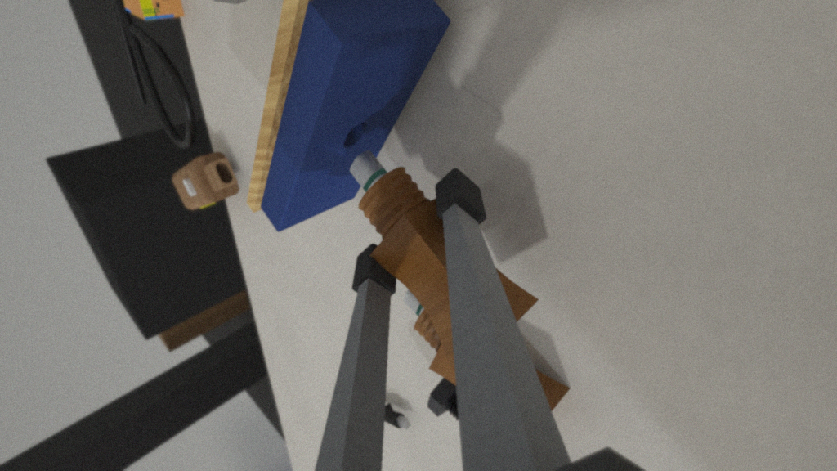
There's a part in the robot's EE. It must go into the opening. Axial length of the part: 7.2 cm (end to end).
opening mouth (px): (356, 135)
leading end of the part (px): (359, 160)
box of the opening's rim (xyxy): [344, 123, 368, 147]
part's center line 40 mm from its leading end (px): (431, 253)
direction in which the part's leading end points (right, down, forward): [-0.61, -0.78, 0.15]
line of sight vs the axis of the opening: 66°
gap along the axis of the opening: 9 mm
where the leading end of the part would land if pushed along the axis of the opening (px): (344, 139)
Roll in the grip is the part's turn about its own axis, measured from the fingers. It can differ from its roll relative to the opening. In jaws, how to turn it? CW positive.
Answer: +22°
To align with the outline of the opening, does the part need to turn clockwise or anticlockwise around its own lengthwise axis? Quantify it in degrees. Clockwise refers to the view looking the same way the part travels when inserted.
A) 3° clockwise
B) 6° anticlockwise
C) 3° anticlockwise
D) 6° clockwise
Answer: B
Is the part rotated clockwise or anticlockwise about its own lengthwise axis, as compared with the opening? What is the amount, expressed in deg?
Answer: clockwise, 6°
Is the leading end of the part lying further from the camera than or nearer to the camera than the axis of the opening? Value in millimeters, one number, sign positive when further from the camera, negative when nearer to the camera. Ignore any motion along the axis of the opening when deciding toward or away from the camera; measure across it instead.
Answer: -3
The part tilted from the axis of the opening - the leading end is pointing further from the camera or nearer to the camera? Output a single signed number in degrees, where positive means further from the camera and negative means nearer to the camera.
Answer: 0
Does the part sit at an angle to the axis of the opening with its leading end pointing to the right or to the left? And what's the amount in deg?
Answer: left, 1°
